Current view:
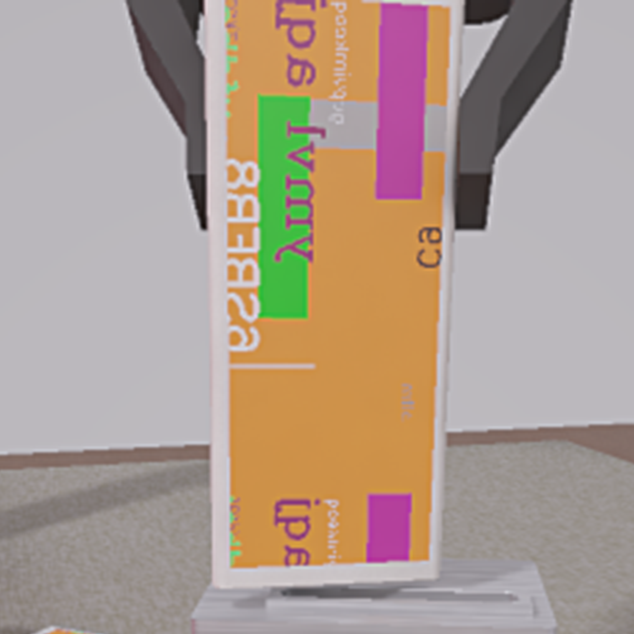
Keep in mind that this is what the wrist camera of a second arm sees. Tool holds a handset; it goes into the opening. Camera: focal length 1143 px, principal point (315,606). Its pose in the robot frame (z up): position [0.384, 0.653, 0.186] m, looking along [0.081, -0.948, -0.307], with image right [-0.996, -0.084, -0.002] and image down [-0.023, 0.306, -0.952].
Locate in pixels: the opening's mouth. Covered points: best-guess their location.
(399,594)

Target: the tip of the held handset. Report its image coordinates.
(327,581)

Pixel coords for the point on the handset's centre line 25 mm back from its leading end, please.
(329,479)

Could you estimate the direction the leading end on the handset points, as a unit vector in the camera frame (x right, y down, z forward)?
[-0.01, 0.96, 0.27]

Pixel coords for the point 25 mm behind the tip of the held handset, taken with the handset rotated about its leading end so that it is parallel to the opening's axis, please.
(328,479)

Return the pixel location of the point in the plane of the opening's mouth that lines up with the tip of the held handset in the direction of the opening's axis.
(327,591)

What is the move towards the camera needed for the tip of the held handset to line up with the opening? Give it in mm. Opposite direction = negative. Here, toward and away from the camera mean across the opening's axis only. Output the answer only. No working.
1.5

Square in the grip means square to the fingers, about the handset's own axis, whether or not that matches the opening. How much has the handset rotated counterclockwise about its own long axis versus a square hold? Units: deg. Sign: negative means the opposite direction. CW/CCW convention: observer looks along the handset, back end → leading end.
17

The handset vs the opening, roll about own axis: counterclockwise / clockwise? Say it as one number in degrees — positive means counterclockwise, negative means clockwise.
17

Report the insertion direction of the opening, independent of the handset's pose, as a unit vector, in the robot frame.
[0.00, 0.00, -1.00]

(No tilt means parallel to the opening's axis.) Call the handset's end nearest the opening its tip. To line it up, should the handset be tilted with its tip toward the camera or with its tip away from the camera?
Tilt it 2° with its tip away from the camera.

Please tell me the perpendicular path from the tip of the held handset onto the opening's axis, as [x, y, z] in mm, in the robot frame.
[-17.3, 0.8, 0.0]

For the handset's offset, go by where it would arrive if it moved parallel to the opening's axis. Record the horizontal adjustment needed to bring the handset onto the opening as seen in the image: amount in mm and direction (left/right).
17.3 mm right

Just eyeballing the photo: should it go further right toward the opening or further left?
It should go further right.

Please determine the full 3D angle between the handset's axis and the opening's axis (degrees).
2
